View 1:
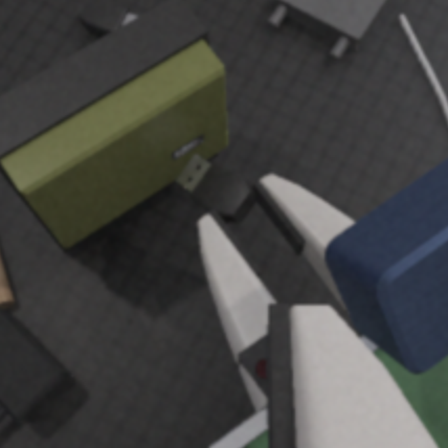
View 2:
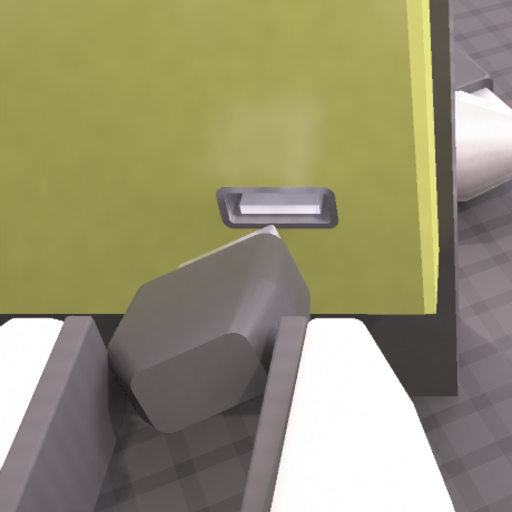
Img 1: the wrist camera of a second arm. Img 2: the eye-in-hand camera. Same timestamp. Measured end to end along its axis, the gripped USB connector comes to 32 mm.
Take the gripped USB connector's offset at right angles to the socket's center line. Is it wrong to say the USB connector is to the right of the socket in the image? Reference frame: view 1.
Yes

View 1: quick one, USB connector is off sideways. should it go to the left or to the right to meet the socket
to the right

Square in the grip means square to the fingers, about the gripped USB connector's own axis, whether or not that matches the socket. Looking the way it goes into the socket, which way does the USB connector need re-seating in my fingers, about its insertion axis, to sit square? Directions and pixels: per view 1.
Clockwise

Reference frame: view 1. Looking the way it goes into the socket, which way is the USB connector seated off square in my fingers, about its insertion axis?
Counterclockwise

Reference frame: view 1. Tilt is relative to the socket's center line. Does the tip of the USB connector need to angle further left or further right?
Further right

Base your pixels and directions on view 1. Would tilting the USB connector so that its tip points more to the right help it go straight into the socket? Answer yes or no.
yes

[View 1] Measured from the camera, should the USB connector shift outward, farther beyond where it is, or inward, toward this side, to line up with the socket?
Inward

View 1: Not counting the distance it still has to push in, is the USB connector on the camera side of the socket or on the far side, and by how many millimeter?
On the far side, 1.4 mm.

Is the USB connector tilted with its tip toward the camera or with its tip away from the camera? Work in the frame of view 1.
It's tilted 23.7° with its tip away from the camera.

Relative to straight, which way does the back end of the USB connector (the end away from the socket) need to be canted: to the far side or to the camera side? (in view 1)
Far side

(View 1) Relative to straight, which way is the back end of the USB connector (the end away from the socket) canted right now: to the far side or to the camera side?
Camera side

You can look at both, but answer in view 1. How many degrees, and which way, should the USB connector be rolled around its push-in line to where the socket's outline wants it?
19.9° clockwise.

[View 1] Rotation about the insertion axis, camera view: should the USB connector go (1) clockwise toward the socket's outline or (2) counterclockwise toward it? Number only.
1

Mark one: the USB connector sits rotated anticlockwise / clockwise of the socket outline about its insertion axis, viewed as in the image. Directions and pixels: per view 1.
anticlockwise
